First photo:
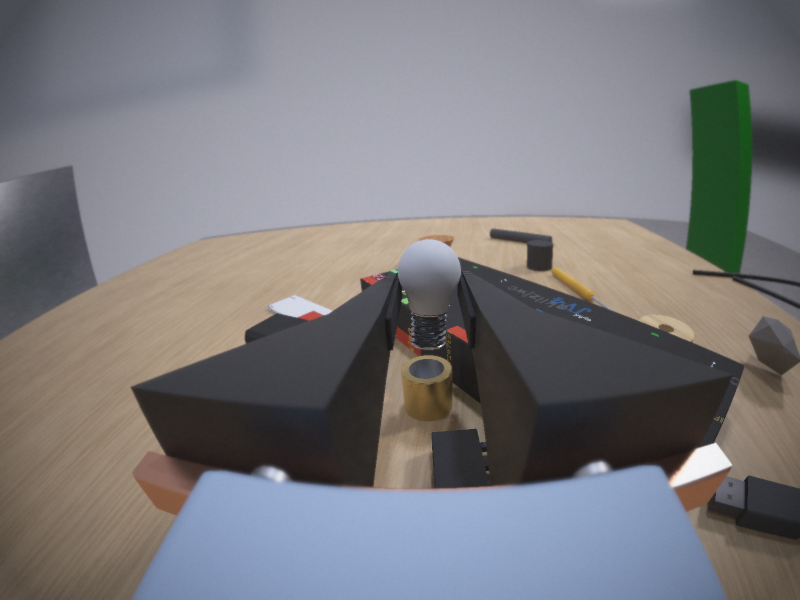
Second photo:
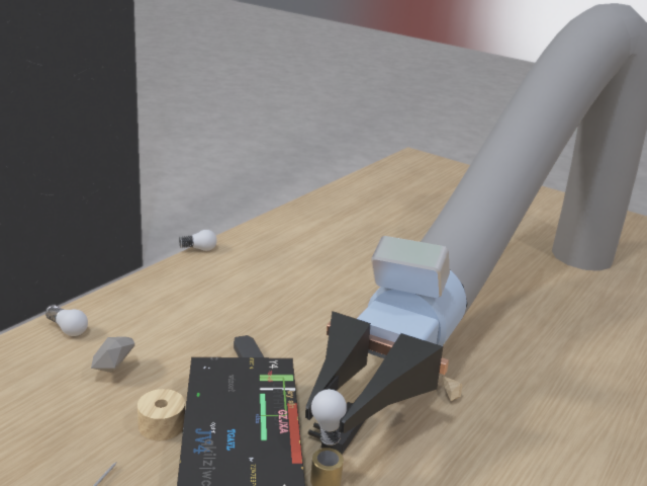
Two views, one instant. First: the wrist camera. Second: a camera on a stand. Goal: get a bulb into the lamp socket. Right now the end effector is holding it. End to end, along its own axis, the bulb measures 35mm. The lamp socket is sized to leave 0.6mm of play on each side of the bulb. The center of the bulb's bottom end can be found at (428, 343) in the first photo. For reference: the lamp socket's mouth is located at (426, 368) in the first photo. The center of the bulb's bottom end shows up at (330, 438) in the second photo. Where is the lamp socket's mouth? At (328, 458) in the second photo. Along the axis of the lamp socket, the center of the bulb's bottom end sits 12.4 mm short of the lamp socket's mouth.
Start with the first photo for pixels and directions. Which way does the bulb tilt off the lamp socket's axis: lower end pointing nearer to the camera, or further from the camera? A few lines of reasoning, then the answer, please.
If it were straight, the bulb would be seen about 60° from end-on
It's seen about 68° from end-on
Its rear end leans 68 - 60 = 8° further from the camera, so its lower end points nearer to the camera
Final answer: Nearer
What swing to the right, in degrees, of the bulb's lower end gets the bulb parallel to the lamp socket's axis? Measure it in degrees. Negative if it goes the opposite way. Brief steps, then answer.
Lower end at (428, 343)
30 mm back along its center line: (429, 255)
If it were straight, that would be at (423, 258)
The difference has a component of 6.3 px to the right
At about 3.21 px/mm, that's 6.3 / 3.21 = 2.0 mm
Its rear end leans asin(2.0 / 30) = 4° that way, so its lower end points to the left
Final answer: 4
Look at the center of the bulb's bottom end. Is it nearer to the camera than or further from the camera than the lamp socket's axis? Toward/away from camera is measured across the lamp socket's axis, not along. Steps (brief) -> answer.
The first photo: lower end at (428, 343), lamp socket at (426, 368)
The second photo: lower end at (330, 438), lamp socket at (328, 458)
Let g be the gap along the axis, d the offset away from the first photo's camera, and s the offset to the right in the first photo
s ≈ 1.3 mm
In the first photo it looks 8.3 mm out along the axis: 0.83 g + 0.56 d = 8.3
In the second photo it looks 11.7 mm out along the axis: 0.74 g - 0.63 d + 0.25 s = 11.7
Solving: g = 12.4 mm, d = -3.5 mm
Final answer: Nearer
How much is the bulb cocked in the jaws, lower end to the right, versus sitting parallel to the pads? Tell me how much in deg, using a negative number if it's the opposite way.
-2
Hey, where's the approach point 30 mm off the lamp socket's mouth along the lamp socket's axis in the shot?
(421, 292)
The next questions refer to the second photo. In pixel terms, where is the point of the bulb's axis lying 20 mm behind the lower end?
(329, 413)
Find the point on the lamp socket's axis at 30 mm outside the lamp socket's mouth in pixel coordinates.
(332, 418)
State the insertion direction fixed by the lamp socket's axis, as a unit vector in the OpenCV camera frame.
[-0.08, 0.89, 0.44]
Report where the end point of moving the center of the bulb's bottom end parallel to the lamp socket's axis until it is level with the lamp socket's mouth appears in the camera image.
(328, 454)
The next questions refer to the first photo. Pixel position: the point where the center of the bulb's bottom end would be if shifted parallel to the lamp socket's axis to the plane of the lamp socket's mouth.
(430, 373)
